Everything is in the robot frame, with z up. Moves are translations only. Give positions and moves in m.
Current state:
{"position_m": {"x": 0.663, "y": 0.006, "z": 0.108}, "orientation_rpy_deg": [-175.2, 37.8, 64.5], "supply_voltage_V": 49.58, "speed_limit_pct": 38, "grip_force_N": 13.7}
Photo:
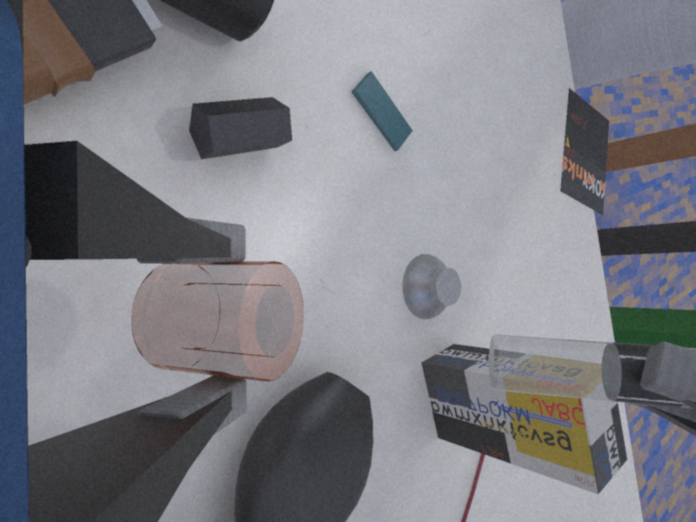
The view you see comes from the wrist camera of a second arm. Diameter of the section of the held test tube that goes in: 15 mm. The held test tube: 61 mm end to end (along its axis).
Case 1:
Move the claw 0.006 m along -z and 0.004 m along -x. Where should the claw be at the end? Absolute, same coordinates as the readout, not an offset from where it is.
{"x": 0.659, "y": 0.006, "z": 0.102}
